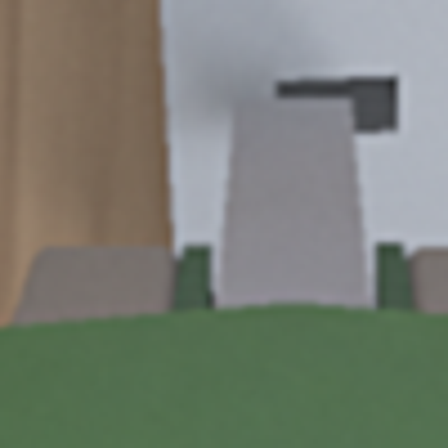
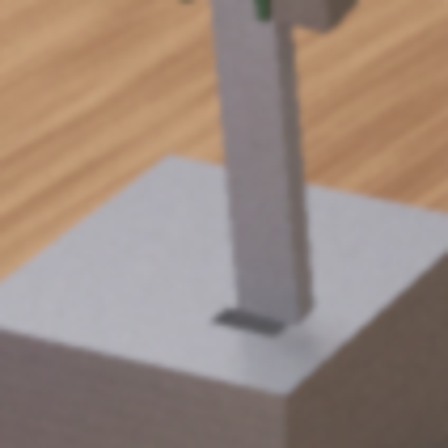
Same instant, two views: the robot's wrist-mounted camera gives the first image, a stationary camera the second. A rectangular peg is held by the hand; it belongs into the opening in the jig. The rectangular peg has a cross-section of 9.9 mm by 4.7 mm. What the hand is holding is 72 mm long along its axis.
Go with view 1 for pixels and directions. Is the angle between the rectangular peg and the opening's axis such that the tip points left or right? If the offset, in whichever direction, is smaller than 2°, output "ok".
ok

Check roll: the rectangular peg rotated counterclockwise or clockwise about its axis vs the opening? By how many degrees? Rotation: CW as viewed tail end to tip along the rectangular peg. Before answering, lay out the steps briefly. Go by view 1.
Across its tip, its midline runs from (235, 126) to (350, 125)
Matched to the opening, that would run from (235, 127) to (350, 123)
So it's rolled about 2° clockwise
=> clockwise, 2°

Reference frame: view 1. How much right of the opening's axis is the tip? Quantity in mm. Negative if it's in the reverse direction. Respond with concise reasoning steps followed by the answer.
Tip at (293, 125), opening at (337, 106)
Gap along the axis ≈ 2.9 mm
Pushed straight in, it lands at (291, 111)
Its miss has a component of 46.0 px left
Scale that way ≈ 11.59 px/mm
Offset = 46.0 / 11.59 = 4.0 mm
=> -4.0

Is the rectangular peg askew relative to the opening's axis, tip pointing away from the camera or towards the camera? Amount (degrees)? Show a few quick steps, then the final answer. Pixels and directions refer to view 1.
Tip at (293, 125)
30 mm back along its center line: (293, 234)
If it were straight, that would be at (309, 302)
The difference has a component of 66.0 px towards the camera
At about 12.12 px/mm, that's 66.0 / 12.12 = 5.4 mm
Its tail end leans asin(5.4 / 30) = 10° that way, so its tip points away from the camera
=> away, 10°

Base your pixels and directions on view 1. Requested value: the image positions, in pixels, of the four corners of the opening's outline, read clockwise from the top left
(274, 80), (398, 74), (399, 132), (276, 137)

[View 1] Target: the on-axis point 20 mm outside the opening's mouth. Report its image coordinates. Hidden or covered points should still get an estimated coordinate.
(352, 214)

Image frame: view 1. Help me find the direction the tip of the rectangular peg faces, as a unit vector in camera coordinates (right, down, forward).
[0.01, -0.19, 0.98]

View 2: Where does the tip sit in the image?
(276, 308)

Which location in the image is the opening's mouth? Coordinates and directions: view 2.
(250, 322)

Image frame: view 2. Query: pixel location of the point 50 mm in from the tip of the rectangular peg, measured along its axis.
(251, 8)

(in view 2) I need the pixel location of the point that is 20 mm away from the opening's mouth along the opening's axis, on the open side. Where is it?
(248, 193)

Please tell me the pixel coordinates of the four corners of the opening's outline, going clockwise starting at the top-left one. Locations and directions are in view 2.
(208, 322), (226, 307), (292, 322), (274, 337)

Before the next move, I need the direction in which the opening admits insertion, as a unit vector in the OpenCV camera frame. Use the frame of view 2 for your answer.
[-0.02, 0.89, 0.46]

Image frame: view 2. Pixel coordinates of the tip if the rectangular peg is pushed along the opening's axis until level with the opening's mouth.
(276, 327)

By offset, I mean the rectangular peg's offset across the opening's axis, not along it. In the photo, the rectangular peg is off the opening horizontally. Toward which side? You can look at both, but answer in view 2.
The right side

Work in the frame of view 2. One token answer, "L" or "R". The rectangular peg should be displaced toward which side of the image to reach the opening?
L

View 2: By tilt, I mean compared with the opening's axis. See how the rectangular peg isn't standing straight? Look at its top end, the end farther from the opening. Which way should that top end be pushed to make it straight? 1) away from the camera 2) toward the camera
1
